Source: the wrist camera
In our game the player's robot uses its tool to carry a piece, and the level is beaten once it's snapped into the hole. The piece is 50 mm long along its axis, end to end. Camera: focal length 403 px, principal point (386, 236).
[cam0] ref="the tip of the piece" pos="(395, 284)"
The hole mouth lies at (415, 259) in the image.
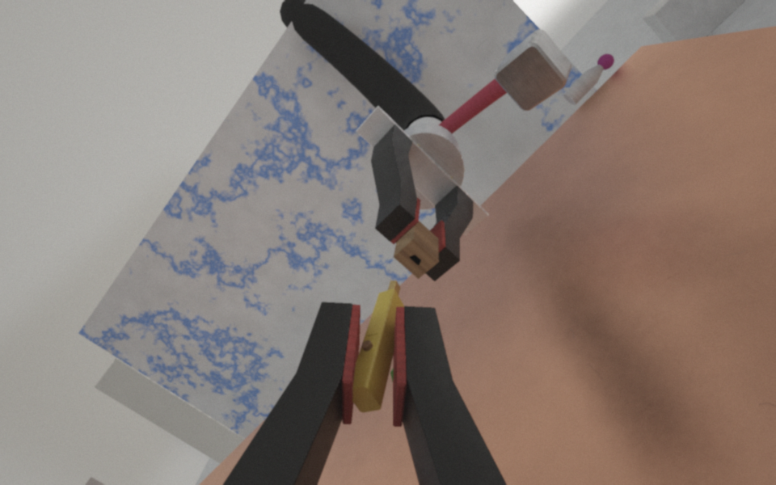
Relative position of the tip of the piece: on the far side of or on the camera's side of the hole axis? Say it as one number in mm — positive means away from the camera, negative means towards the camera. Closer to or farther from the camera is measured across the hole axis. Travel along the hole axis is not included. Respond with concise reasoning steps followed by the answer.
Leading end at (395, 284), hole at (415, 259)
Gap along the axis ≈ 28.7 mm
Pushed straight in, it lands at (401, 249)
Its miss has a component of 7.9 px towards the camera
Scale that way ≈ 2.06 px/mm
Offset = 7.9 / 2.06 = 3.8 mm
So: -3.8

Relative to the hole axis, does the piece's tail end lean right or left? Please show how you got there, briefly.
Leading end at (395, 284)
50 mm back along its center line: (363, 399)
If it were straight, that would be at (378, 388)
The difference has a component of 13.6 px left
At about 3.9 px/mm, that's 13.6 / 3.9 = 3.5 mm
Its tail end leans asin(3.5 / 50) = 4° that way, so its leading end points right
So: left

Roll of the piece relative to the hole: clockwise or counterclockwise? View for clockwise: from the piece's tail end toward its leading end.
clockwise

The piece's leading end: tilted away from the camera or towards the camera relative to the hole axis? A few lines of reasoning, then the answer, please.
If it were straight, the piece would be seen about 32° from end-on
It's seen about 38° from end-on
Its tail end leans 38 - 32 = 6° away from the camera, so its leading end points towards the camera
So: towards

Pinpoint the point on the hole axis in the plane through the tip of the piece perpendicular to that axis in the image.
(412, 296)
